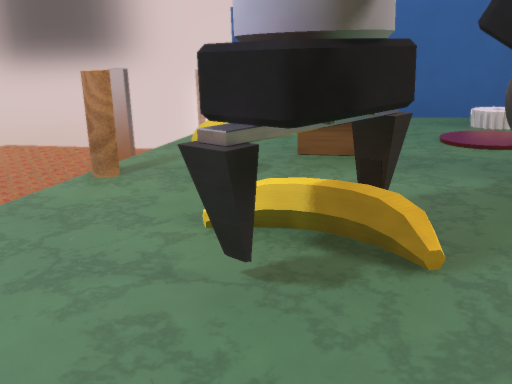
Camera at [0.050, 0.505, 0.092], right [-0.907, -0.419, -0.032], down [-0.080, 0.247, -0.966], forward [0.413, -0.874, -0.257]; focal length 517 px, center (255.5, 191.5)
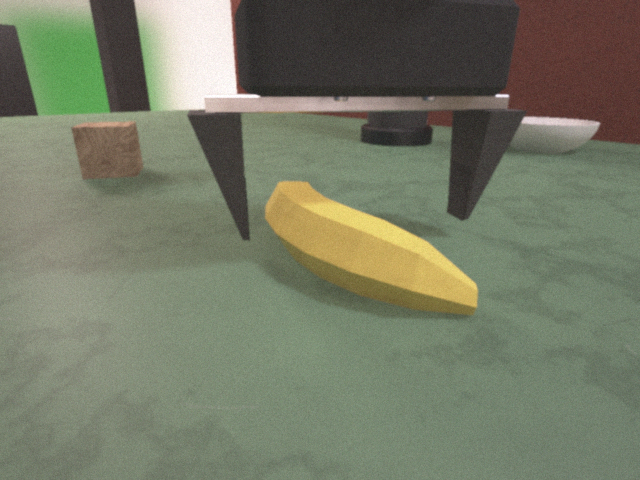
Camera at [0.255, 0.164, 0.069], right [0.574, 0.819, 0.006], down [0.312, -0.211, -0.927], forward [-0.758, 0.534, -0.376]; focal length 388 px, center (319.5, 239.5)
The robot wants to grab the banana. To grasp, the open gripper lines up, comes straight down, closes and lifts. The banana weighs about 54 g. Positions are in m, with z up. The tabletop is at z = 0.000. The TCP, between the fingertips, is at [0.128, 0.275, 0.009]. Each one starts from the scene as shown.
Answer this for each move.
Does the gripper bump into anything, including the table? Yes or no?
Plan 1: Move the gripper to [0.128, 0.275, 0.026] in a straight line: No
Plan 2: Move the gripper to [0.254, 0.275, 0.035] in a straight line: No
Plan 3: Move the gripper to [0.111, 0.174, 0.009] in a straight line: Yes
